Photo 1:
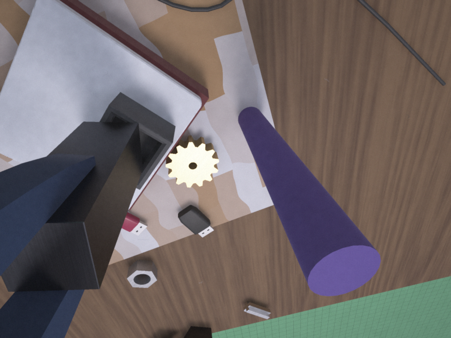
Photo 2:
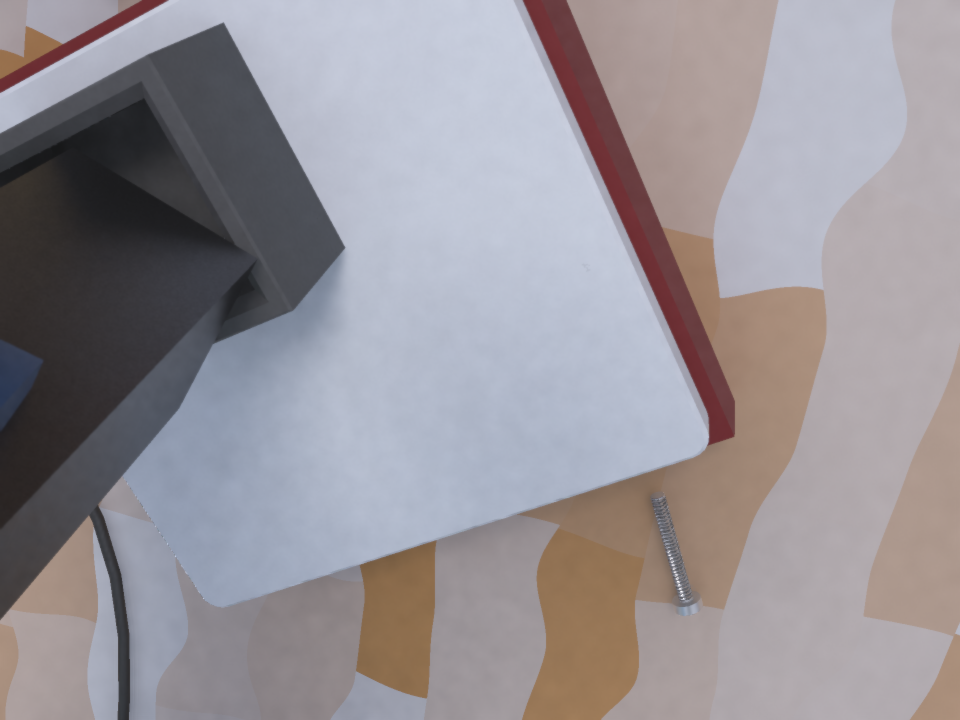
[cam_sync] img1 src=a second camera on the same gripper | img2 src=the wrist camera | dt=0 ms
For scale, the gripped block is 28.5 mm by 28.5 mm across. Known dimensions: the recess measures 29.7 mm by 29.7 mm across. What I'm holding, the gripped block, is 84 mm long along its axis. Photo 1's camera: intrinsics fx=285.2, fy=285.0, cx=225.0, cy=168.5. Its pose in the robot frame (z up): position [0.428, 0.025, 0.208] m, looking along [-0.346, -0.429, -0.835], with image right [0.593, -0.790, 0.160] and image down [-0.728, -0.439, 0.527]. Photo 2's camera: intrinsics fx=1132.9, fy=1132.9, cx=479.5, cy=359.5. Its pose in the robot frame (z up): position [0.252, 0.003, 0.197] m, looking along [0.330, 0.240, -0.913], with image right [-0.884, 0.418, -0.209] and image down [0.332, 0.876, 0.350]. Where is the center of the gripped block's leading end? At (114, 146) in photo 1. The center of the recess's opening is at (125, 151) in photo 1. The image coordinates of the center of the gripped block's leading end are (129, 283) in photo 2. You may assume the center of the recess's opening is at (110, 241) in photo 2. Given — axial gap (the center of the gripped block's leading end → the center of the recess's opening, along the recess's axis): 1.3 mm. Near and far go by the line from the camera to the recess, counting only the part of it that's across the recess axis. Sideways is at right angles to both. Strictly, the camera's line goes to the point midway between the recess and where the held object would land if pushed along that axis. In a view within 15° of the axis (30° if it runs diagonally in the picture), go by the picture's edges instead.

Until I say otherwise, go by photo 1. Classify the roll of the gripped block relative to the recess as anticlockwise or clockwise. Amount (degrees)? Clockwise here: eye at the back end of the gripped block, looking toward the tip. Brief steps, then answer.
Across its tip, its midline runs from (88, 145) to (140, 146)
Matched to the recess, that would run from (90, 132) to (137, 159)
So it's rolled about 33° anticlockwise
So: anticlockwise, 33°
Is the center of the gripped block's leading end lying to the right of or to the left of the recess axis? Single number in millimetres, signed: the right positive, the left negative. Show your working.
Tip at (114, 146), recess at (125, 151)
Gap along the axis ≈ 1.3 mm
Pushed straight in, it lands at (115, 145)
Its miss has a component of 11.7 px to the left
Scale that way ≈ 1.87 px/mm
Offset = 11.7 / 1.87 = 6.3 mm
So: -6.3
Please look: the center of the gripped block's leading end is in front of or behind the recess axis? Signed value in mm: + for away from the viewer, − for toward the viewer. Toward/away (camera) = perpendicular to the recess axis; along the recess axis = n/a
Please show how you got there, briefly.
Photo 1: tip at (114, 146), recess at (125, 151)
Photo 2: tip at (129, 283), recess at (110, 241)
Let g be the gap along the axis, d the offset away from photo 1's camera, and s the offset to the right in photo 1
s ≈ -6.3 mm
In photo 1 it looks 0.0 mm out along the axis: 0.48 g + 0.88 d + 0.03 s = 0.0
In photo 2 it looks 1.6 mm out along the axis: 0.56 g - 0.83 d - 0.08 s = 1.6
Solving: g = 1.3 mm, d = -0.5 mm
So: -0.5
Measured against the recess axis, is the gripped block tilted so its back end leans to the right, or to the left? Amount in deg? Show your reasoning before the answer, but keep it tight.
Tip at (114, 146)
50 mm back along its center line: (82, 196)
If it were straight, that would be at (84, 197)
The difference has a component of 2.1 px to the left
At about 2.65 px/mm, that's 2.1 / 2.65 = 0.8 mm
Its back end leans asin(0.8 / 50) = 1° that way, so its tip points to the right
So: left, 1°
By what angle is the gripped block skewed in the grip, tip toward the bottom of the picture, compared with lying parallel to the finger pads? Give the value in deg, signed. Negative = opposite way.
+1
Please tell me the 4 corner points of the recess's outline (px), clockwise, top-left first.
(113, 116), (161, 144), (136, 181), (89, 157)
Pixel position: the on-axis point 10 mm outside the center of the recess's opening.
(121, 159)
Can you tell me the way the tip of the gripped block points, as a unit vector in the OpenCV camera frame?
[-0.08, -0.48, 0.87]
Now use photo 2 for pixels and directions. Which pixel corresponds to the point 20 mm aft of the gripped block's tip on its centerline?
(59, 343)
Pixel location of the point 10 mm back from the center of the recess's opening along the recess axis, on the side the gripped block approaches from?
(75, 266)
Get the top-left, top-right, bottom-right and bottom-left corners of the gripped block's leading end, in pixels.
(73, 146), (258, 258), (179, 407), (8, 307)
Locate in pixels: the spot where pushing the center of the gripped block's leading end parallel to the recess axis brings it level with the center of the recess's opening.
(133, 280)
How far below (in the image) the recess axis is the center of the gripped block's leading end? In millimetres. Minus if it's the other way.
+6.2
